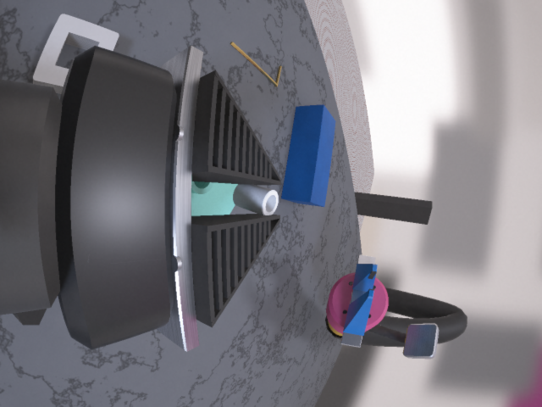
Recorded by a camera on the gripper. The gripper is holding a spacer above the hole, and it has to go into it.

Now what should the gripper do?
Tilt the spacer's back end 7.9° up in the image, pivoting on its leading end. Shift the spacer 6.7 mm up in the image and 3.8 mm closer to the camera. Then guide it straight in.
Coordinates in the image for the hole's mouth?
[202, 177]
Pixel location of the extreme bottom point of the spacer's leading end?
[239, 206]
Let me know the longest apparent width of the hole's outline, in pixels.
23
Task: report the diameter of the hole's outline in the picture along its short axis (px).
18
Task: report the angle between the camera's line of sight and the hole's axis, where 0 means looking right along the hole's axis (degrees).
40.0
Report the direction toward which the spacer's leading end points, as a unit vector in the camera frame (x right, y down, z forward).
[-0.81, -0.26, 0.52]
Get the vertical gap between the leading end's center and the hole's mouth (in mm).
25.7
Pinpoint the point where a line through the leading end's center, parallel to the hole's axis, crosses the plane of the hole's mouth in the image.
[206, 189]
